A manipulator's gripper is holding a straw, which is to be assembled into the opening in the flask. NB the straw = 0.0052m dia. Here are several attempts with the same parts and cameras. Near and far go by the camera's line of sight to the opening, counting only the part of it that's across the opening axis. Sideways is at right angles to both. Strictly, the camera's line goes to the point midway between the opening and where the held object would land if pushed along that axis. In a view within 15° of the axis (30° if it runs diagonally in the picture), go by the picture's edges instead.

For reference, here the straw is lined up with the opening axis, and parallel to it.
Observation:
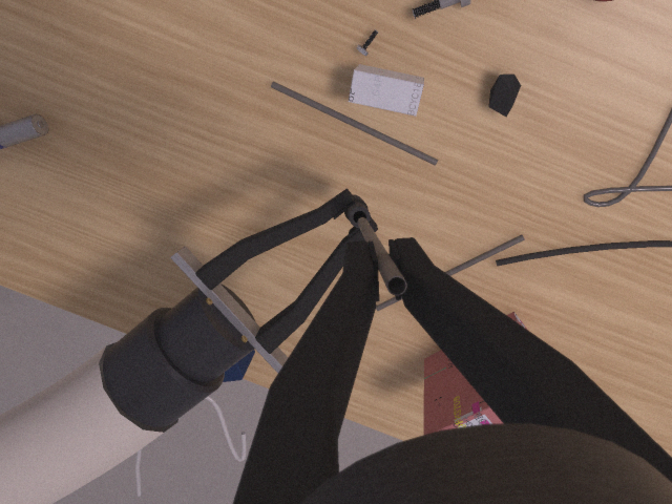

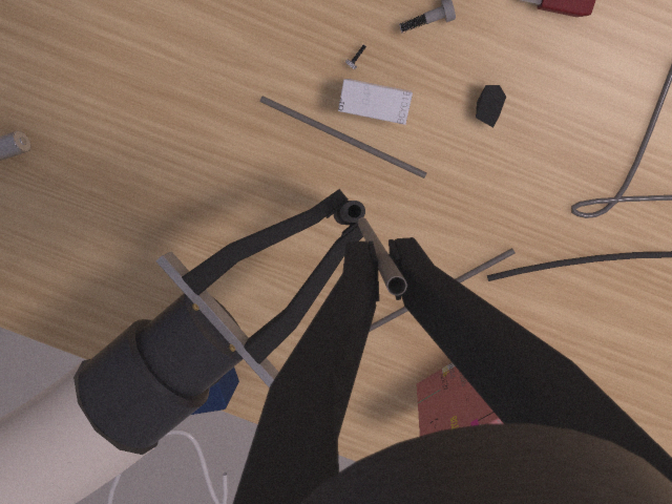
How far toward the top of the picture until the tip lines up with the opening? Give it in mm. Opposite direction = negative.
6.1

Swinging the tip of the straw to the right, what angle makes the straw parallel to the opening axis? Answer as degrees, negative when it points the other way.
-2

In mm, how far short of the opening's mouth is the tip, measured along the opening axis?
Can't tell exactly from nearly end-on: about 0 to 28 mm. A look from the side would settle it.

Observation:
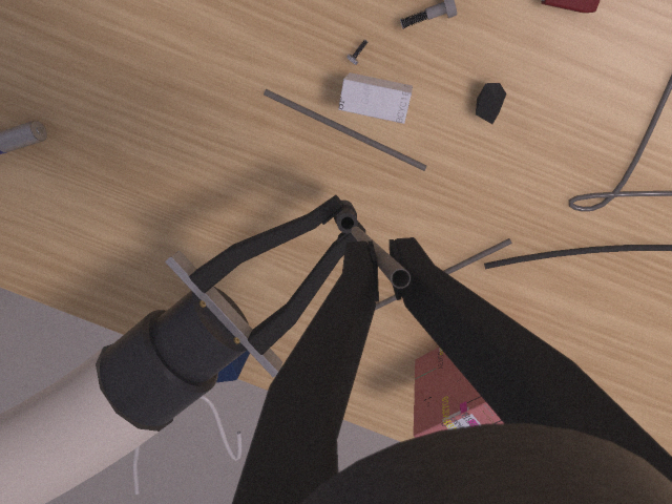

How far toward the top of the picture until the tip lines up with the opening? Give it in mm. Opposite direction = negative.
0.3

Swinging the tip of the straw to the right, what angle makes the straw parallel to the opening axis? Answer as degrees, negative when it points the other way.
2

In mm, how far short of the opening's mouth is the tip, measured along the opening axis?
Can't tell exactly from nearly end-on: about 13 to 45 mm. A look from the side would settle it.

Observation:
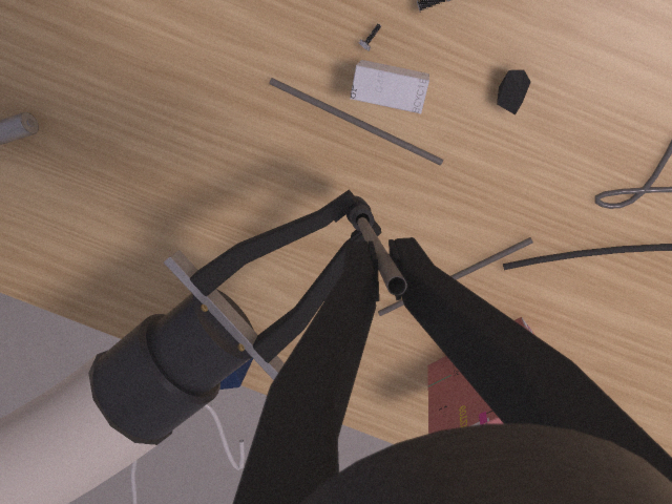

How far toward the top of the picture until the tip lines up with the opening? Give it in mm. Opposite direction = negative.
0.1

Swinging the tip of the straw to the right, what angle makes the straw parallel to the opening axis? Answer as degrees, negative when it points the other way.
0

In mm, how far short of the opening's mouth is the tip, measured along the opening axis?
Can't tell exactly from nearly end-on: about 0 to 18 mm. A look from the side would settle it.

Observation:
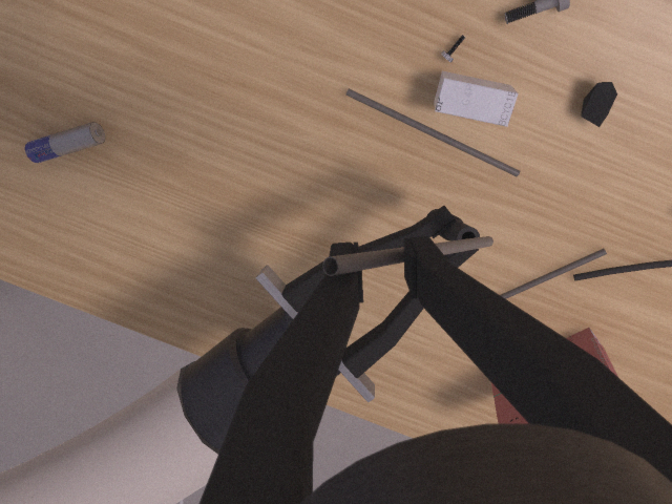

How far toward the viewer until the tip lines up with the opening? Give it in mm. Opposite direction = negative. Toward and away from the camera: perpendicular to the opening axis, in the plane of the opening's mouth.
2.9
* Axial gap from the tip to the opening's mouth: 20.8 mm

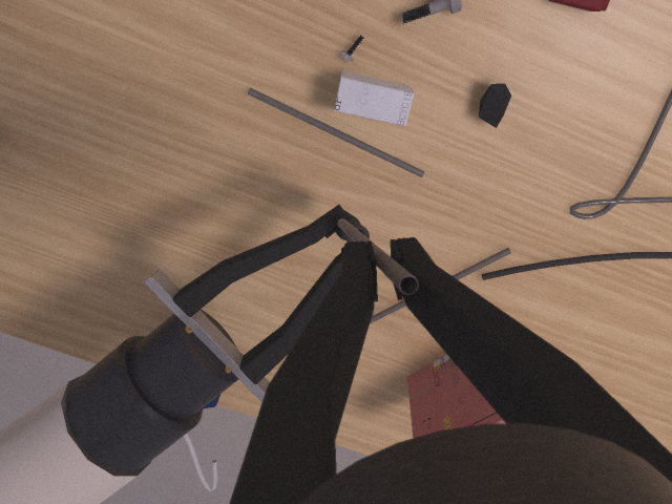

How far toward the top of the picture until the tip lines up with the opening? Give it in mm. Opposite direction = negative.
-7.2

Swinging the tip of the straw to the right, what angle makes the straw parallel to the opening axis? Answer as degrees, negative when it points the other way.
0

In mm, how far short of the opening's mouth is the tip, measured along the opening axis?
Can't tell exactly from nearly end-on: about 0 to 9 mm. A look from the side would settle it.
